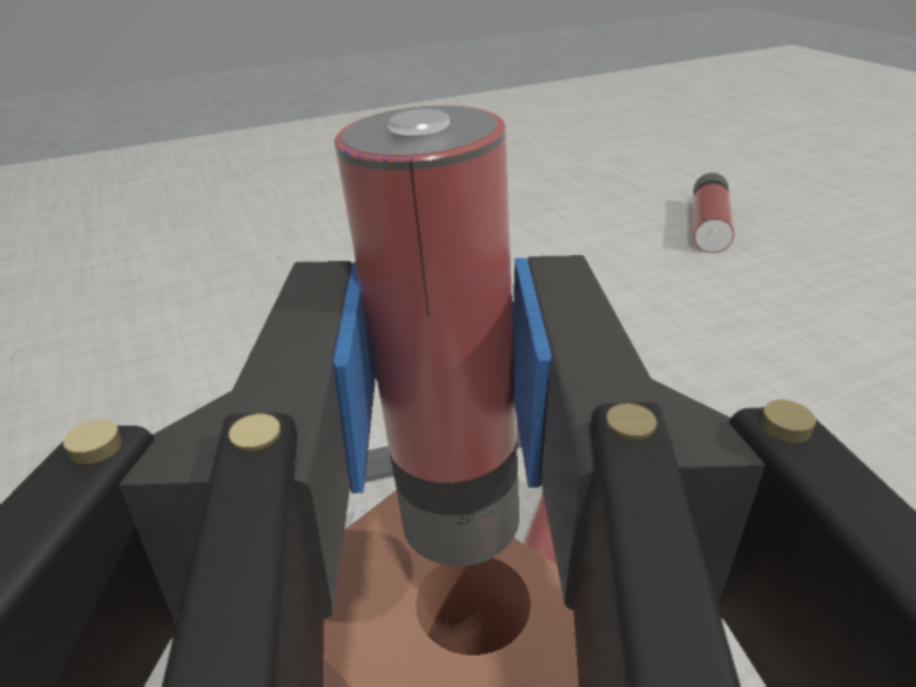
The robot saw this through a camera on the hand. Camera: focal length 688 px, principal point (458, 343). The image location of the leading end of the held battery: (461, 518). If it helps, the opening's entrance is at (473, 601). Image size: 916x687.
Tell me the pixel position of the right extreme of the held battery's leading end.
(519, 515)
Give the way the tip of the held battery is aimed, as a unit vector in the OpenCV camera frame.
[0.07, 0.82, 0.56]
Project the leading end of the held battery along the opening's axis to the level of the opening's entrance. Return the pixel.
(463, 579)
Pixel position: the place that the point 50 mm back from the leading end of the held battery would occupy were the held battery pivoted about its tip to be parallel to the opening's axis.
(450, 271)
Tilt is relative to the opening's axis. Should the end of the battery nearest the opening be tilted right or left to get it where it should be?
left
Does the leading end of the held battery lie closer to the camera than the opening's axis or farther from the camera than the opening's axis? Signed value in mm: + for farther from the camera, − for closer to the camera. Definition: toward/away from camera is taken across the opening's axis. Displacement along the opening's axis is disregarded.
5.0
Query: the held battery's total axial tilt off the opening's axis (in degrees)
3°
